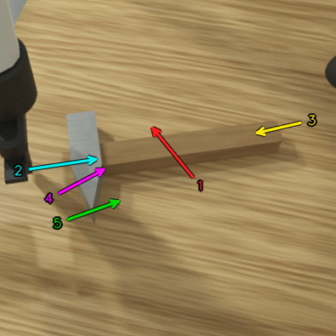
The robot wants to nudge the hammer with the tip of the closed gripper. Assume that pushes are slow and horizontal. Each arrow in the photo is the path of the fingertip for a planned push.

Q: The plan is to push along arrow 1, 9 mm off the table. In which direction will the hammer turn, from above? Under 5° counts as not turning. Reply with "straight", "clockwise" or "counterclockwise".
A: counterclockwise
